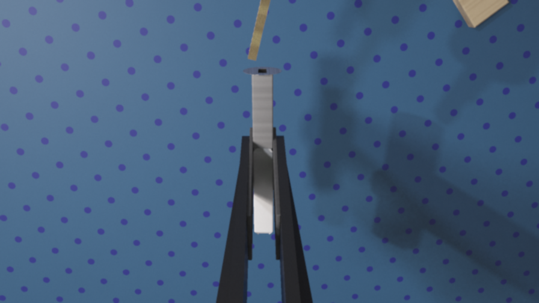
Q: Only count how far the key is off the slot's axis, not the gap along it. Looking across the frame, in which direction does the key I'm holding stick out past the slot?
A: To the left.
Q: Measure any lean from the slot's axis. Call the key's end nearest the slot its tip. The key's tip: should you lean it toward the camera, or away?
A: toward
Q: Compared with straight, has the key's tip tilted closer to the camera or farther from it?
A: Farther from the camera.
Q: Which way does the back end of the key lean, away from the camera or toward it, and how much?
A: Toward the camera, 7 degrees.
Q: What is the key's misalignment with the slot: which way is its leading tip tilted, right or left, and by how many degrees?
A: Left, 14 degrees
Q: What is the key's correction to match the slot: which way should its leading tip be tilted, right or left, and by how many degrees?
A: Right, 14 degrees
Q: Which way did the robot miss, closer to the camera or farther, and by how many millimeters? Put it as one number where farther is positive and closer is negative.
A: -8.1 mm
